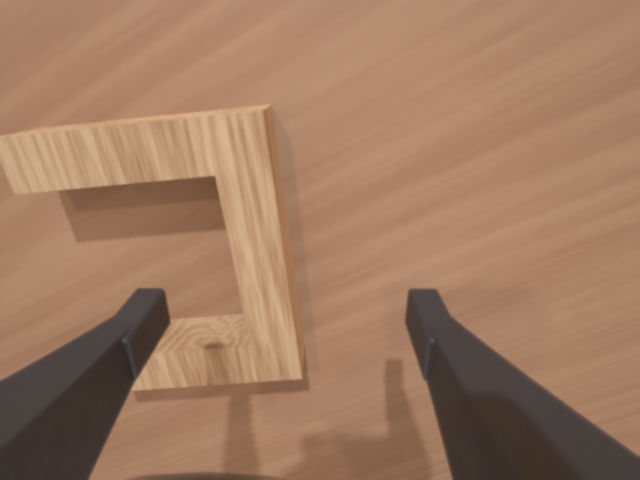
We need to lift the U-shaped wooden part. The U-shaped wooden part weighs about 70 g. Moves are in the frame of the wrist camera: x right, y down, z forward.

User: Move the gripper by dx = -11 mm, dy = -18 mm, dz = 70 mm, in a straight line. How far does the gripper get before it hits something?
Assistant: About 62 mm

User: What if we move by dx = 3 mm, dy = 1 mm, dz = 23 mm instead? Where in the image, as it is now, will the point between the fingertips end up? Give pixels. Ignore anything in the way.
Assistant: (301, 299)

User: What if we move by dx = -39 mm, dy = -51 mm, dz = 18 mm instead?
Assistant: (174, 140)
